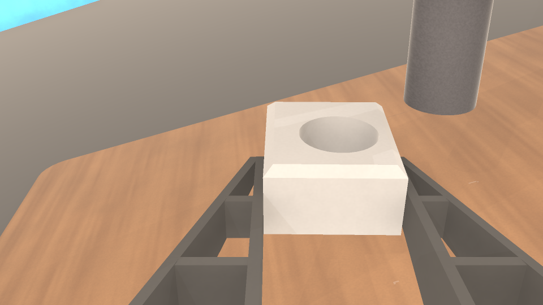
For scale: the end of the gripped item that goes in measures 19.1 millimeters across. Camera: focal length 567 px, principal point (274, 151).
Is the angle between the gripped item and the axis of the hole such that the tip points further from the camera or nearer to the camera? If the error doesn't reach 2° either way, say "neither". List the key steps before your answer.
If it were straight, the gripped item would be seen about 67° from end-on
It's seen about 68° from end-on
Its tail end leans 68 - 67 = 1° further from the camera, so its tip points nearer to the camera
Answer: neither
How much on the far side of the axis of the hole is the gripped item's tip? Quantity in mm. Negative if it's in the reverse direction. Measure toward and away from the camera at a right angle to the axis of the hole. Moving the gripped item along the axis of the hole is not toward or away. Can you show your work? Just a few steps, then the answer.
Tip at (439, 100), hole at (338, 133)
Gap along the axis ≈ 3.1 mm
Pushed straight in, it lands at (437, 111)
Its miss has a component of 31.6 px further from the camera
Scale that way ≈ 1.63 px/mm
Offset = 31.6 / 1.63 = 19.4 mm
Answer: 19.4
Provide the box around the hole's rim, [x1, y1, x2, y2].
[299, 116, 379, 152]
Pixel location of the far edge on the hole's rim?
(343, 116)
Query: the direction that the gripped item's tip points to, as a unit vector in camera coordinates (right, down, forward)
[0.01, 0.88, 0.47]
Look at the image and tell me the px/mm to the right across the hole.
3.9
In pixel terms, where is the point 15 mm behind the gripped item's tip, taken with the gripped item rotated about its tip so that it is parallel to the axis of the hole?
(447, 47)
